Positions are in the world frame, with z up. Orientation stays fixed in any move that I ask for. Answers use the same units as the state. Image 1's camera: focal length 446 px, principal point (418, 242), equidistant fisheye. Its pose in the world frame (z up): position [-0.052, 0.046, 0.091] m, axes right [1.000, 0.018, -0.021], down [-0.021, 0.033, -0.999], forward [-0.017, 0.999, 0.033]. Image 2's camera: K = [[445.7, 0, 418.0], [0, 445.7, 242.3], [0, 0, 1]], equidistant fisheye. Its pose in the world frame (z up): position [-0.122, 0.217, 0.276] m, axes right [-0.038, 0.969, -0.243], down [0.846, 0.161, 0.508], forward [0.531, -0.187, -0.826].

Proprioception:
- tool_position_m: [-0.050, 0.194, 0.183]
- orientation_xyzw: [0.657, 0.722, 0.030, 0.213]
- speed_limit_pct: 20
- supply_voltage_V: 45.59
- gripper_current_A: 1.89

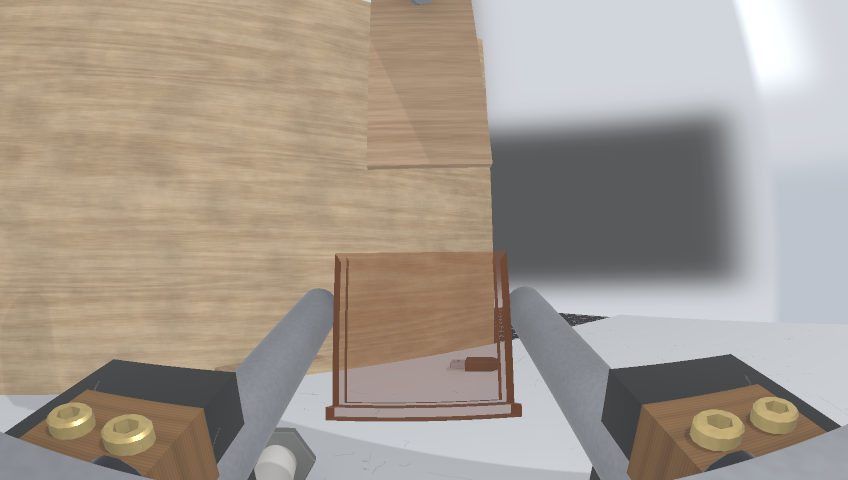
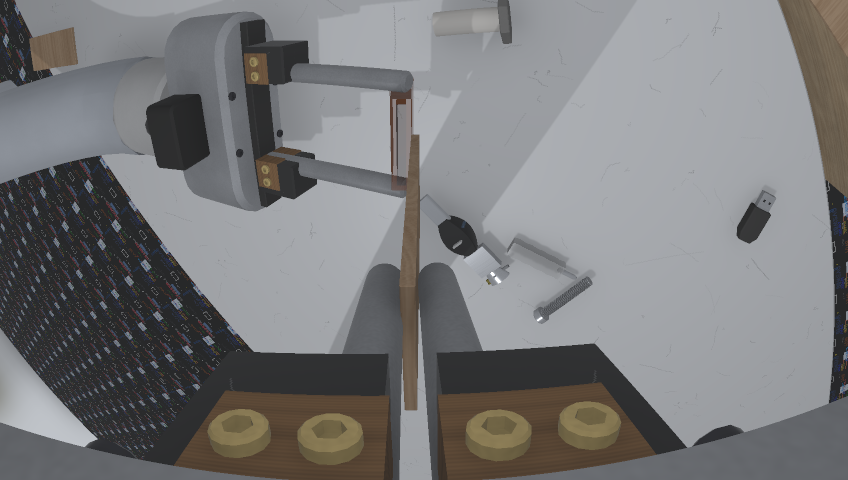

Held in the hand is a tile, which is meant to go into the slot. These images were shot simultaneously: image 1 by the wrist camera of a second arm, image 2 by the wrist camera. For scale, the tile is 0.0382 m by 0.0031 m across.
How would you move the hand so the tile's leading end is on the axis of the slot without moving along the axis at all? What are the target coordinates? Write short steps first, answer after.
Now at [-0.050, 0.194, 0.183]
Move by [-0.003, -0.006, 0.002]
x: -0.050 - 0.003 = -0.053
y: 0.194 - 0.006 = 0.188
z: 0.183 + 0.002 = 0.185
Final answer: [-0.053, 0.188, 0.185]

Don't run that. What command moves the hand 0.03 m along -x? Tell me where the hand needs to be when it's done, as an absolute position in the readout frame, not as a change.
[-0.080, 0.194, 0.183]
